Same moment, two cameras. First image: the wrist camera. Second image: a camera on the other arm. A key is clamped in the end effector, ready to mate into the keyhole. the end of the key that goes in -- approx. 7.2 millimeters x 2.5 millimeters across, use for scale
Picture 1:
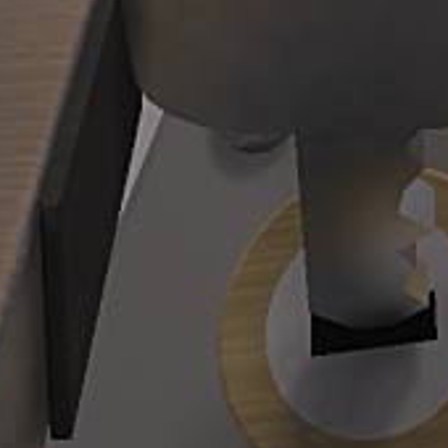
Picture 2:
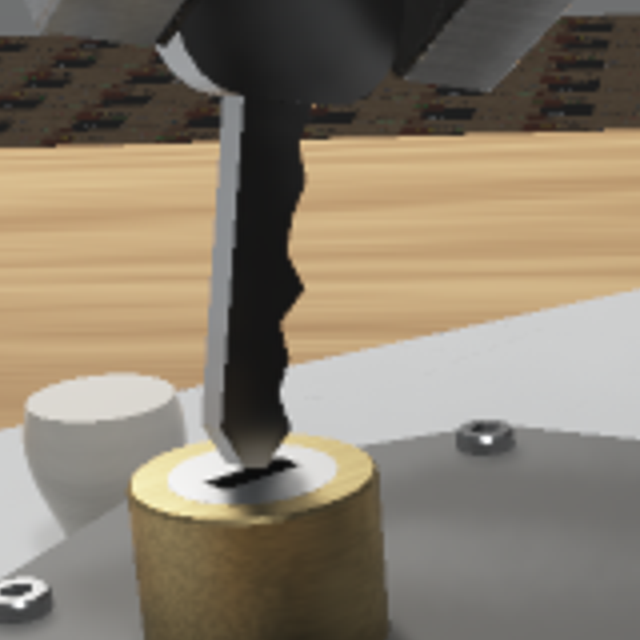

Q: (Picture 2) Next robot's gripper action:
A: Swing the key's tail end 9 degrees left and 12 degrees toward the camera, pivoting on its leading end. Move the key 0.1 cm toward the camera. Then guide it straight in.
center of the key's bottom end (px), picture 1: (371, 306)
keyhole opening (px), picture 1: (373, 323)
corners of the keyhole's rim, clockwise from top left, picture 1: (310, 307), (435, 290), (437, 340), (311, 357)
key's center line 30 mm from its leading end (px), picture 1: (366, 77)
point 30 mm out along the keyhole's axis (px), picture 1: (211, 159)
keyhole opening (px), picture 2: (252, 474)
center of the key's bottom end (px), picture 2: (245, 465)
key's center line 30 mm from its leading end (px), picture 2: (274, 69)
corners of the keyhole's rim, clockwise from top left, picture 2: (201, 483), (279, 456), (302, 465), (224, 491)
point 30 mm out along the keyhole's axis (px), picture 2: (216, 83)
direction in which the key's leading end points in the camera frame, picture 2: [-0.09, 0.98, 0.20]
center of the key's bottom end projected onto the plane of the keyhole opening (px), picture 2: (246, 471)
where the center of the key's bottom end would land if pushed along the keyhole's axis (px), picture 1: (373, 309)
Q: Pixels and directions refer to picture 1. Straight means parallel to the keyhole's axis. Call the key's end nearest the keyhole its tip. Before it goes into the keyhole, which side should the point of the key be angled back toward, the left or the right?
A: It should be angled back toward the right.
